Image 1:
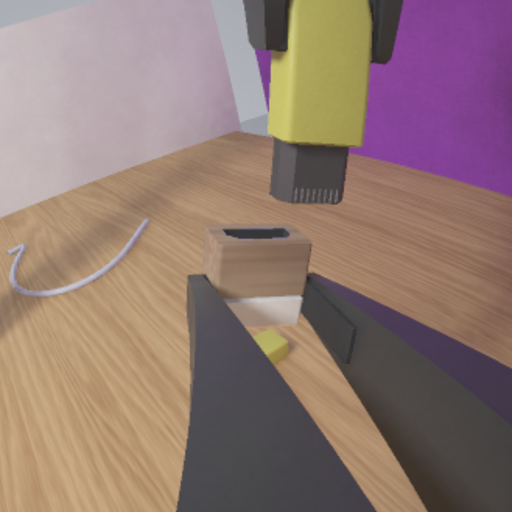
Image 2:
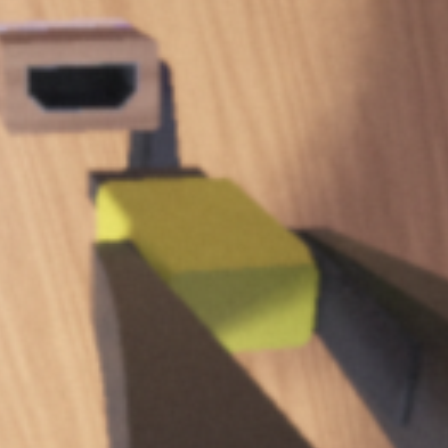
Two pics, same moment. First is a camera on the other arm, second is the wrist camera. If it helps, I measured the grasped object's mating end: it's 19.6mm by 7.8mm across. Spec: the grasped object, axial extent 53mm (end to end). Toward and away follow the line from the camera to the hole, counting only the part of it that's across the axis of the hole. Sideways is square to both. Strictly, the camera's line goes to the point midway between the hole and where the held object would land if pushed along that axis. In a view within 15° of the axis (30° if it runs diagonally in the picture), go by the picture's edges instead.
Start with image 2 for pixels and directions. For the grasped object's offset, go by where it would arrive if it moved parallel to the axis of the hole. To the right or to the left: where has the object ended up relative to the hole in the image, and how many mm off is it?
To the right, 8.2 mm
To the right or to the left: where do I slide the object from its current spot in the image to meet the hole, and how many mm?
To the left, 8.2 mm
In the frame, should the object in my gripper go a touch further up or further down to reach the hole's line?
up
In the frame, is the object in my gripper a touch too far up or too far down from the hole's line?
down
